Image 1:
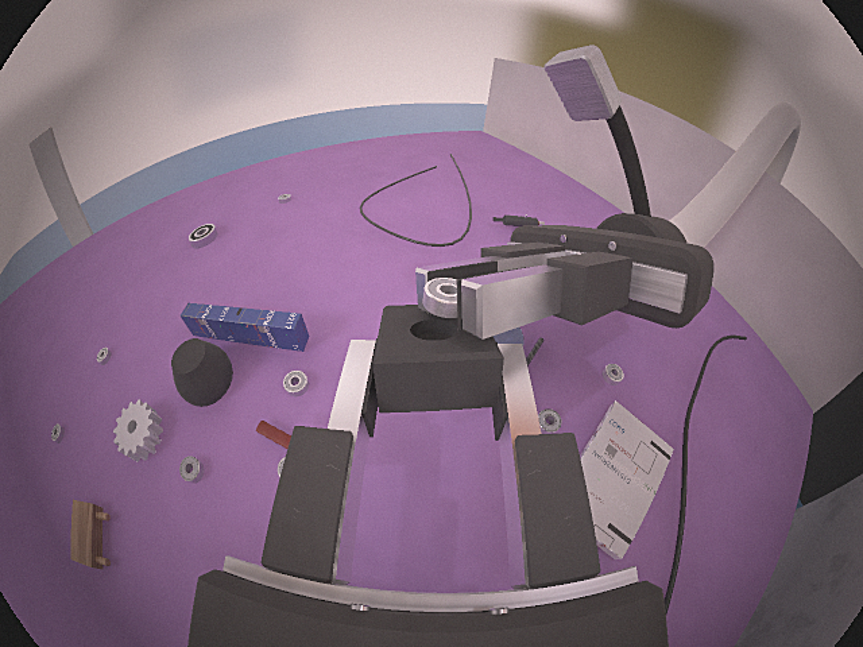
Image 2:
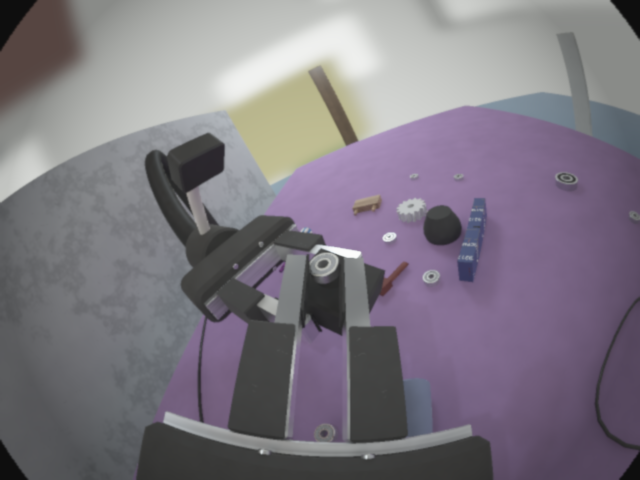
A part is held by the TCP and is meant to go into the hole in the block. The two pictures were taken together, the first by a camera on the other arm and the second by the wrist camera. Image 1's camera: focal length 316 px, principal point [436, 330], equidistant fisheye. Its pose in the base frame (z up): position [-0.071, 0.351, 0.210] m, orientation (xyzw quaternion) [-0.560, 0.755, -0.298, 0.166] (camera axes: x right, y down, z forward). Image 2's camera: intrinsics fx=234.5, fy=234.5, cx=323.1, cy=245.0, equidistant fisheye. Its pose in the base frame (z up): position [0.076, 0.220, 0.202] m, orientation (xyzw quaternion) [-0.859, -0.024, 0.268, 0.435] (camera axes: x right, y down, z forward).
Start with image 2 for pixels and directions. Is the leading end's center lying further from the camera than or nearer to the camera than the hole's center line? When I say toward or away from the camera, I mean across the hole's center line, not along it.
Nearer
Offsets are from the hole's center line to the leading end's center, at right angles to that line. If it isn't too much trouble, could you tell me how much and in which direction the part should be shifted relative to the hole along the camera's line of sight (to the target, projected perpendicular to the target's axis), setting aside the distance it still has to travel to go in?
4 mm away from the camera
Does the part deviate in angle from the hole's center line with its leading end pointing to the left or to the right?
Right
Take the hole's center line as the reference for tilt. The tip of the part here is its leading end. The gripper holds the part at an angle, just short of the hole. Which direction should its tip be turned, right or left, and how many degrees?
Left, 14 degrees
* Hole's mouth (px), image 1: [434, 329]
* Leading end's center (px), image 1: [446, 303]
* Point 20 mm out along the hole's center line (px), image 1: [433, 281]
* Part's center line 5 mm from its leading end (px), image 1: [448, 293]
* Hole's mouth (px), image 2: [330, 276]
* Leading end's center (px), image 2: [326, 271]
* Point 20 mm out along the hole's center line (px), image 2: [329, 254]
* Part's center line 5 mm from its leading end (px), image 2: [323, 265]
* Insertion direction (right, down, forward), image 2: [0.07, 0.74, 0.67]
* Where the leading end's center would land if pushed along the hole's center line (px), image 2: [327, 282]
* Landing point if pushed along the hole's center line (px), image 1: [446, 328]
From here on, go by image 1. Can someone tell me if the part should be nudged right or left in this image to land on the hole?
It should be nudged left.
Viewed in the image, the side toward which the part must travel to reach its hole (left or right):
Left
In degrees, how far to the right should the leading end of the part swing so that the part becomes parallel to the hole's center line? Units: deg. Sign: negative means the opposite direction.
7
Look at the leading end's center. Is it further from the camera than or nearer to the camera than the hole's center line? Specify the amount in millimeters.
Further, 1 mm
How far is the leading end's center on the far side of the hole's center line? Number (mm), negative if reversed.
1
